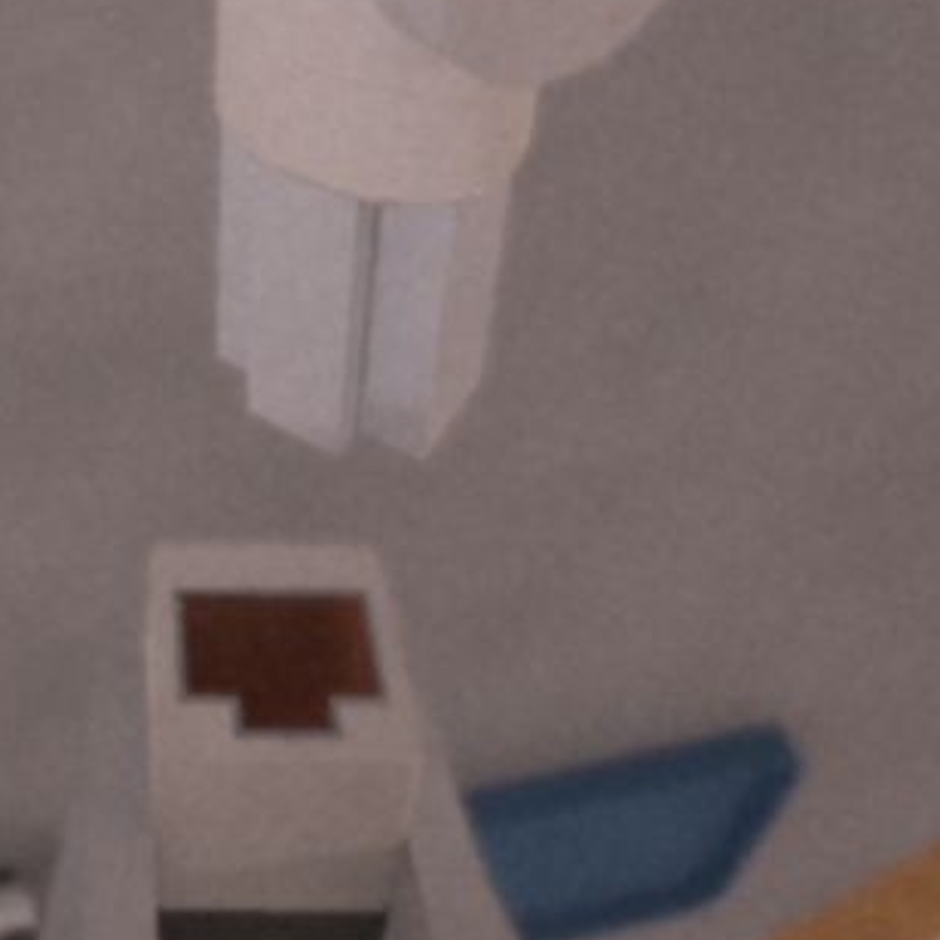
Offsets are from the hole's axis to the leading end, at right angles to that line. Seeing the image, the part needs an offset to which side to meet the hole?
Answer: The left
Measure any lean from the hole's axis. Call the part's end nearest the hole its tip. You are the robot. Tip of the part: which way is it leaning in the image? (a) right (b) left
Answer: a
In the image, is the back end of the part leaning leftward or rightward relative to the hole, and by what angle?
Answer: Leftward, 2°
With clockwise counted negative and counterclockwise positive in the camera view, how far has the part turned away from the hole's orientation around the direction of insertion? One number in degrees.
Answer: -38°
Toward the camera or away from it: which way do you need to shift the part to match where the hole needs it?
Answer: Away
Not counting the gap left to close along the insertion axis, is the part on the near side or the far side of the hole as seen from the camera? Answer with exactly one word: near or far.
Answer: near
